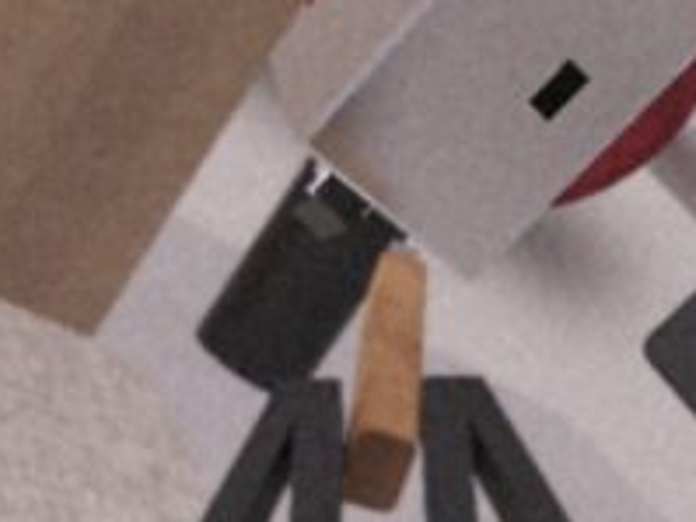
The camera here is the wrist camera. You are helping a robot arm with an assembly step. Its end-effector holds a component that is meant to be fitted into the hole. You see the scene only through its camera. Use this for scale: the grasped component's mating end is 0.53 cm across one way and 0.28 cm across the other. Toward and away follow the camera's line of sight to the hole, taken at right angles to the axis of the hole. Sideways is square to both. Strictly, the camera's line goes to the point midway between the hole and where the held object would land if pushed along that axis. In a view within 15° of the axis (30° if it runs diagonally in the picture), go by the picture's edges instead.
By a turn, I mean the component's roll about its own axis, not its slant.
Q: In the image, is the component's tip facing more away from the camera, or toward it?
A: away
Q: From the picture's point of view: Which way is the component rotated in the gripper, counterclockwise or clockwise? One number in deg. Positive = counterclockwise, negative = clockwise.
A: -18.4
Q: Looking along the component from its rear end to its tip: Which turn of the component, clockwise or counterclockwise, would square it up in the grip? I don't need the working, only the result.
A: counterclockwise
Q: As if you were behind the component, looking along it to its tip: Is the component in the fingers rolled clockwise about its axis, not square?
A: yes
